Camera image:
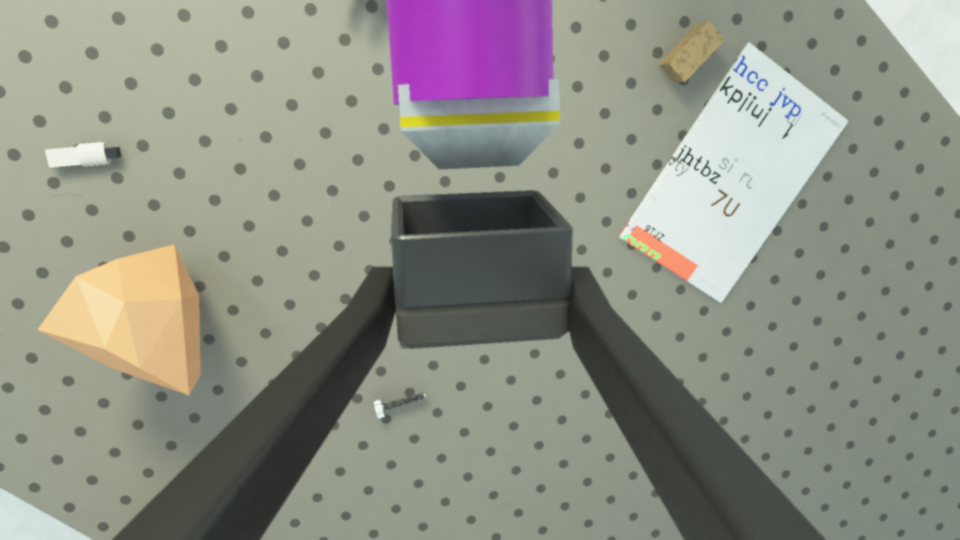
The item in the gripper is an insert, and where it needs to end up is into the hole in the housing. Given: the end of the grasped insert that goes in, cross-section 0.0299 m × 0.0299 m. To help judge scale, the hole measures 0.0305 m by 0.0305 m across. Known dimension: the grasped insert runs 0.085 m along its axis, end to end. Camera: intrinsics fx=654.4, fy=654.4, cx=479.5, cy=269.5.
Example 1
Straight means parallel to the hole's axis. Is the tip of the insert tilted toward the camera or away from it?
toward
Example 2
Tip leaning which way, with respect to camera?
Toward the camera.
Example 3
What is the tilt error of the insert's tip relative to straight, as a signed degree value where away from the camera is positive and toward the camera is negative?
-6°
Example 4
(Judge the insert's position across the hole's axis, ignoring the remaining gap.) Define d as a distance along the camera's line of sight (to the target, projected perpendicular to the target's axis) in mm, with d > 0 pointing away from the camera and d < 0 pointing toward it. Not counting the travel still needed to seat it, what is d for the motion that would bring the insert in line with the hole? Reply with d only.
-2.2
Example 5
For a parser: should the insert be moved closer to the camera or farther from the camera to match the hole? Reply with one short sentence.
It should be moved closer to the camera.
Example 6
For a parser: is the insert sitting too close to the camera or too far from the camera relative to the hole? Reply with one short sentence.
It is too far from the camera.
